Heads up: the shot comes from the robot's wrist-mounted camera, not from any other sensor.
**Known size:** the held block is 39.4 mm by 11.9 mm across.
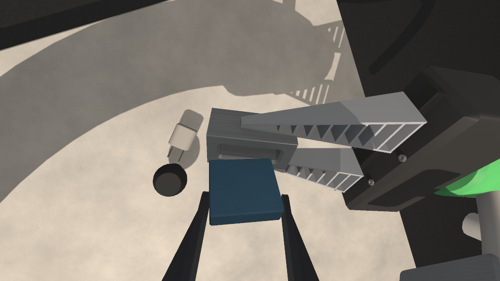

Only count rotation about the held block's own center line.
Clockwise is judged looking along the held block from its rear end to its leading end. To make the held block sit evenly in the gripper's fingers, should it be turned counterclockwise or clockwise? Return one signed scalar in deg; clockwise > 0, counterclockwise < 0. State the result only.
-6

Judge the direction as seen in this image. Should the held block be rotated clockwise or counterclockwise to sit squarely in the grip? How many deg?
counterclockwise, 6°
